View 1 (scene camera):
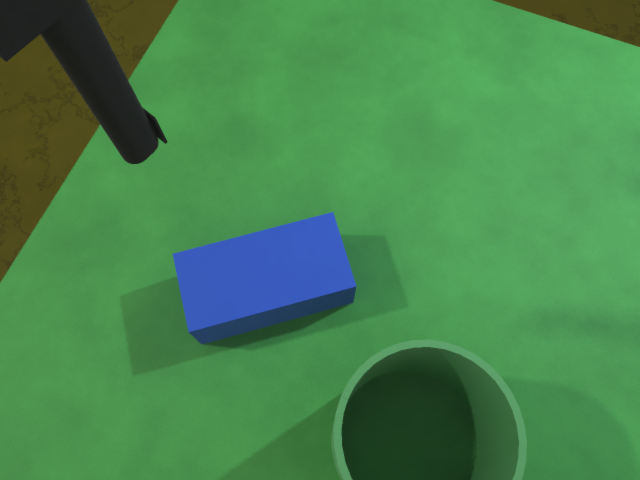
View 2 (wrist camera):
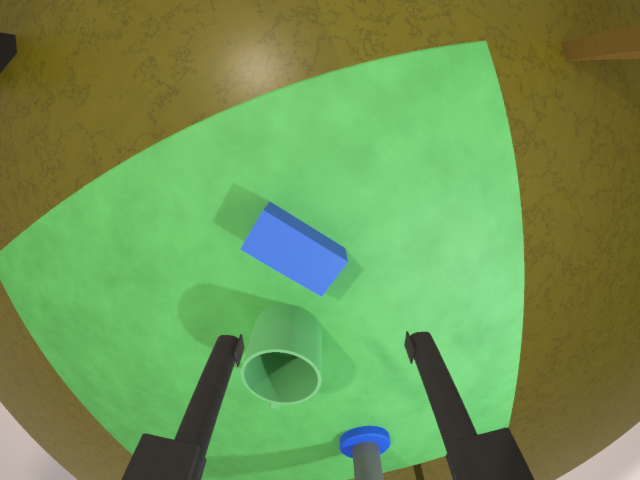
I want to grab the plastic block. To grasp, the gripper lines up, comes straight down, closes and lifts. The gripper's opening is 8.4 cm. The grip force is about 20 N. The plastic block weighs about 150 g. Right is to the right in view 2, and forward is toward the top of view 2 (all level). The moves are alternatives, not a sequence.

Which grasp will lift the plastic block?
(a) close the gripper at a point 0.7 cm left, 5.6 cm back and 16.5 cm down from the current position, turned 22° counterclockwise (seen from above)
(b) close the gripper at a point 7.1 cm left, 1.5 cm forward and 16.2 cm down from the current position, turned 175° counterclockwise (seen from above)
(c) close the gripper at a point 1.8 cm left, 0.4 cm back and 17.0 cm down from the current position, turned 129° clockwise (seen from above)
(c)

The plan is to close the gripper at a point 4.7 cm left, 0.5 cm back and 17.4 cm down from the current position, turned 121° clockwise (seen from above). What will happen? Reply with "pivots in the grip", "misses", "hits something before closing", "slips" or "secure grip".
secure grip

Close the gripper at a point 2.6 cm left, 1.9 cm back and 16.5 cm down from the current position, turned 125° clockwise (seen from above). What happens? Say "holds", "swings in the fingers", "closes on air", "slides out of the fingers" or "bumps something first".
holds

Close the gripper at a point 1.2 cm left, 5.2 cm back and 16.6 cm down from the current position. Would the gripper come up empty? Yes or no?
Yes

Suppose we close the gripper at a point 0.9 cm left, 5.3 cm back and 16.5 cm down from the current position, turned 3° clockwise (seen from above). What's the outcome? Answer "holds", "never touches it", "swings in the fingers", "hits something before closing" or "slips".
slips

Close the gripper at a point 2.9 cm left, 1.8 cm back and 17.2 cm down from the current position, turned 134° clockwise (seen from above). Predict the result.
It's held firmly, and lifts cleanly.
